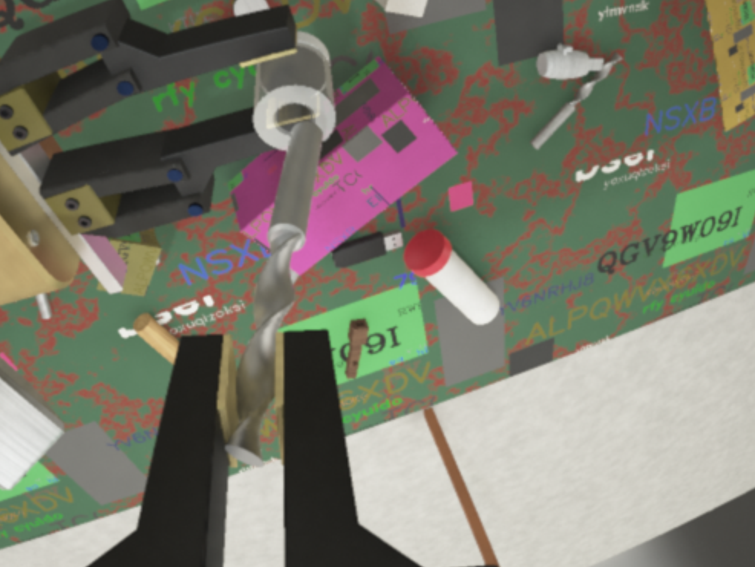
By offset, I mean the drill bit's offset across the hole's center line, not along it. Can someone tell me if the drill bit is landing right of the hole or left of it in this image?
It's landing right of it.

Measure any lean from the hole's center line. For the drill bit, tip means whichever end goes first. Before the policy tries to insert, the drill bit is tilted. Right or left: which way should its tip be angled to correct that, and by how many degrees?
Left, 7.8 degrees

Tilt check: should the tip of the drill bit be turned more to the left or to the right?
left

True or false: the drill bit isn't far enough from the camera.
True

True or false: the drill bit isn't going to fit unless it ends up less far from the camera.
False

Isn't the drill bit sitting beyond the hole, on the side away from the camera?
No

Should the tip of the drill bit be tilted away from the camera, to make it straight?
No
